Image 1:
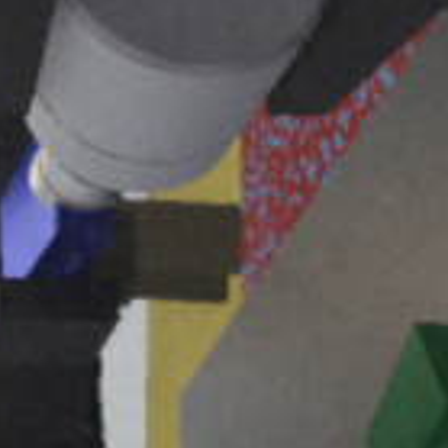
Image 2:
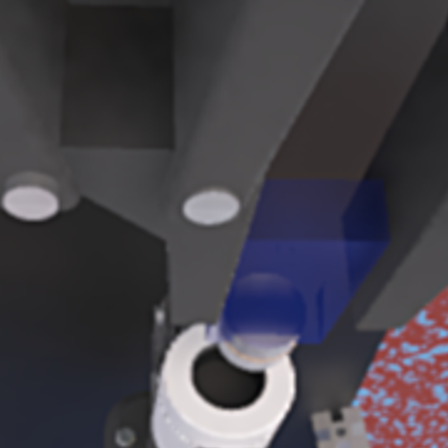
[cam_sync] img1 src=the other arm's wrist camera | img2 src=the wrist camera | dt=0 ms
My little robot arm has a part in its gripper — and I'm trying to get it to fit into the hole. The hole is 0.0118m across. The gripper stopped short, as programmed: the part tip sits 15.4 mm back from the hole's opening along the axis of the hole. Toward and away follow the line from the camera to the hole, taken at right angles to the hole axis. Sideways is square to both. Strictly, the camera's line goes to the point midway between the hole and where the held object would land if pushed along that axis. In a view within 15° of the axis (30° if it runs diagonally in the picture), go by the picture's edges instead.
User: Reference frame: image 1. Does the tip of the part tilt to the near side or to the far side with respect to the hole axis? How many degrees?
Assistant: Far side, 4 degrees
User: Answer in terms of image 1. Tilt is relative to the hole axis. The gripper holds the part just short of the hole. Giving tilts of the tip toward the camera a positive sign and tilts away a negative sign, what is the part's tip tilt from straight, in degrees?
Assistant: -4°
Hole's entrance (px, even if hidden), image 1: (129, 93)
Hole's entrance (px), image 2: (228, 375)
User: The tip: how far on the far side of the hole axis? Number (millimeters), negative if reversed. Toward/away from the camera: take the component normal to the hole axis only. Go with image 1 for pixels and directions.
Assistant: 1
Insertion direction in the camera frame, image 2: [-0.01, 0.46, 0.89]
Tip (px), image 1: (97, 145)
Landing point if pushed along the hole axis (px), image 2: (236, 378)
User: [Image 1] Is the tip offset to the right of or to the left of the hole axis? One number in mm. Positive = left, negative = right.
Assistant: 1
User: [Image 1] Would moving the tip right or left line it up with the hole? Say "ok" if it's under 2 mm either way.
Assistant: ok
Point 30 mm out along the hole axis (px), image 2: (264, 279)
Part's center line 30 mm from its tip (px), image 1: (36, 239)
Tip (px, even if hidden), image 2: (254, 334)
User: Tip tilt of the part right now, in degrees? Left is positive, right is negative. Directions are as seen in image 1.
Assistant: -5°
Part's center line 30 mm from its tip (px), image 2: (298, 237)
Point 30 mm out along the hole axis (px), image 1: (82, 203)
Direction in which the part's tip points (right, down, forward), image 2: [0.02, 0.35, 0.94]
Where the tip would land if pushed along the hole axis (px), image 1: (123, 81)
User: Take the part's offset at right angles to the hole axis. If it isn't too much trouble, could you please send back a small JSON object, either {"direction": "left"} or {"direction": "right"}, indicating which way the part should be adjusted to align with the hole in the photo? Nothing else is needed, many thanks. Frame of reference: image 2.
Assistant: {"direction": "left"}
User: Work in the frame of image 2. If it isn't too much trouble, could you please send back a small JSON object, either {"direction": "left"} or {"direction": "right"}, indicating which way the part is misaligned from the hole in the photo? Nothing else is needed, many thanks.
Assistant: {"direction": "right"}
